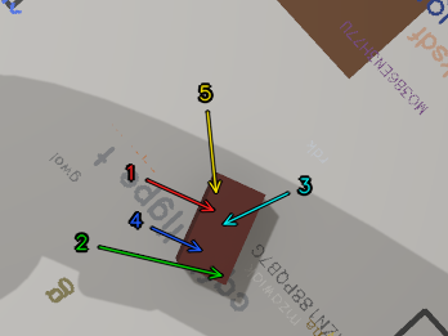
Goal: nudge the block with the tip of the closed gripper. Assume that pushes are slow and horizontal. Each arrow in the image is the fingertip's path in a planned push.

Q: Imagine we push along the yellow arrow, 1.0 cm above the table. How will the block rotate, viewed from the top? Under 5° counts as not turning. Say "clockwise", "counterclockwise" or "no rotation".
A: no rotation
